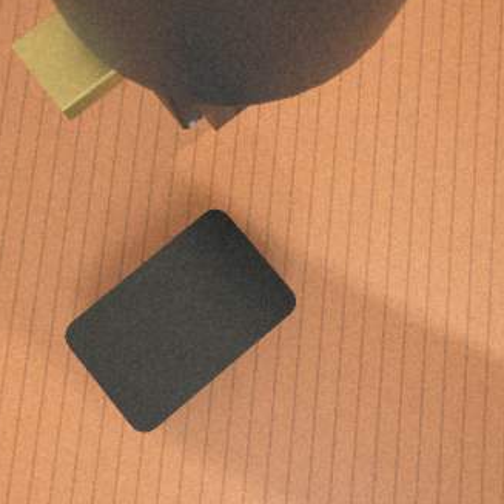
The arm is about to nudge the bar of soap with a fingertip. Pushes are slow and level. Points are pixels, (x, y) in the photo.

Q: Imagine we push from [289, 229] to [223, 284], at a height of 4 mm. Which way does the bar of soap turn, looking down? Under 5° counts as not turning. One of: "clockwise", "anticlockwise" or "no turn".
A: no turn
